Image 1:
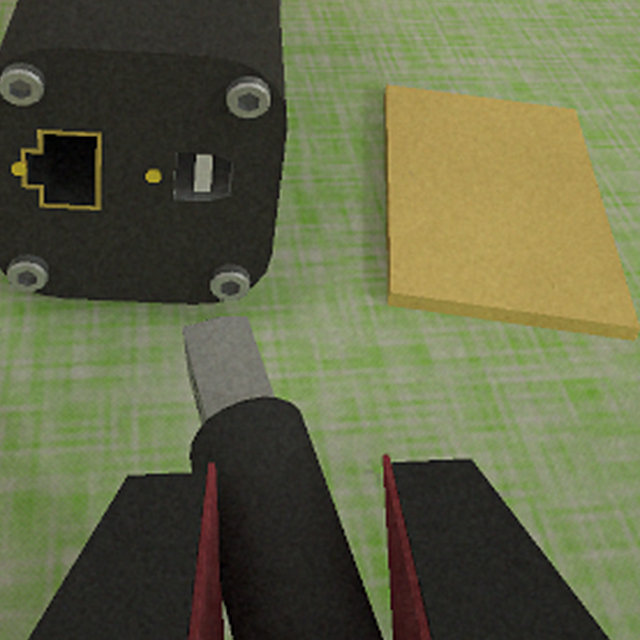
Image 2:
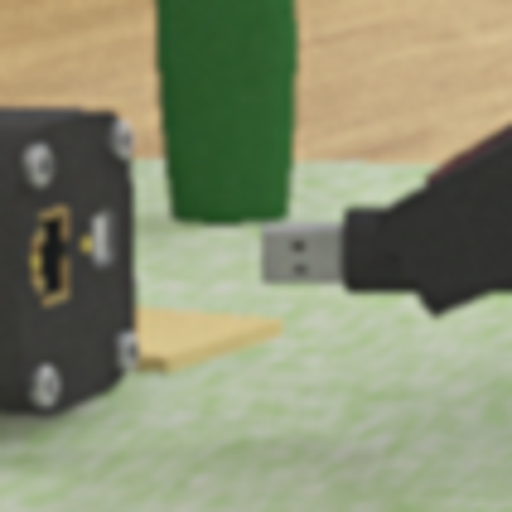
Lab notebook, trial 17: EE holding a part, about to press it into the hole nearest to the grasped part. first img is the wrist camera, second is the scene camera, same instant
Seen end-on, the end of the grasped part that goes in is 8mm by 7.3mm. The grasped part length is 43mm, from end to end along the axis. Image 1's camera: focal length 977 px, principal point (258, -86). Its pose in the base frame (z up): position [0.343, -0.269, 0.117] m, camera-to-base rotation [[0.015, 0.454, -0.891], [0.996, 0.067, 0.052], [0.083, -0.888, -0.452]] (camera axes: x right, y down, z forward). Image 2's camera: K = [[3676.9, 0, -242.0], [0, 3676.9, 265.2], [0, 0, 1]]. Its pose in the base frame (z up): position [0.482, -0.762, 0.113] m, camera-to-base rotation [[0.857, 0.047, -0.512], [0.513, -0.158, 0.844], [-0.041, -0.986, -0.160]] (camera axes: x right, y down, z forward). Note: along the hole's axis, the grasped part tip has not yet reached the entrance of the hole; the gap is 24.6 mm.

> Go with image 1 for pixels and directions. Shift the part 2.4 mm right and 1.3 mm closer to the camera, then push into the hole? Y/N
No. That move goes the wrong way. Swing the part's back end 16° left, pivoting on its tip. Turn it 8° clockwise, as seen from its back end. Move the part 2.4 mm left and 1.3 mm closer to the camera. Then guide it straight in.
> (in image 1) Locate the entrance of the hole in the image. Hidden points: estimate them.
(203, 177)
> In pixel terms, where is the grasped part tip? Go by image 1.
(216, 341)
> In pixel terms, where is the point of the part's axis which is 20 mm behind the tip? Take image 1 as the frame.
(269, 515)
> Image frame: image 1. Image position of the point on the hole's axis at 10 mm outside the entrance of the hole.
(200, 233)
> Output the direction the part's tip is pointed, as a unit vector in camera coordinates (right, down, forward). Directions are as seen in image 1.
[-0.28, -0.45, 0.85]
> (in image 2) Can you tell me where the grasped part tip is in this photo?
(263, 250)
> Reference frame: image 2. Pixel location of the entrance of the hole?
(105, 237)
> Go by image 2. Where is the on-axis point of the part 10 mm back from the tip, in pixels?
(331, 250)
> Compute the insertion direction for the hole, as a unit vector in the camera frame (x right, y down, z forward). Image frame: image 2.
[-0.86, -0.05, 0.51]
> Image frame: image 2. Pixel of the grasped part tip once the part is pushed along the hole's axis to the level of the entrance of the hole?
(112, 243)
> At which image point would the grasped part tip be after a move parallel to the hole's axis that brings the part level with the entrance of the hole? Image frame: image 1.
(220, 185)
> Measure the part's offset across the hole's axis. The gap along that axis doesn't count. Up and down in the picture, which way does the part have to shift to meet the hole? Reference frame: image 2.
Up
